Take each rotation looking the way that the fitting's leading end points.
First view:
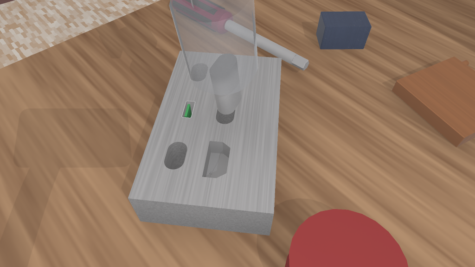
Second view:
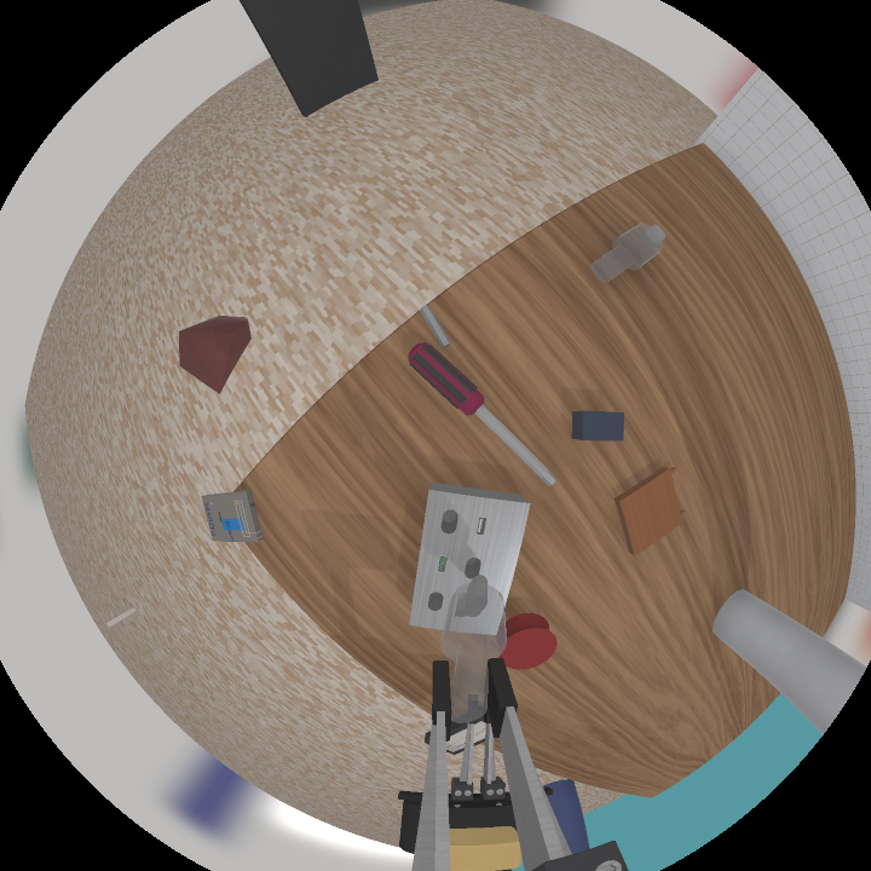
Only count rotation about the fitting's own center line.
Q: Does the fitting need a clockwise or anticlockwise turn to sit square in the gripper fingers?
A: anticlockwise
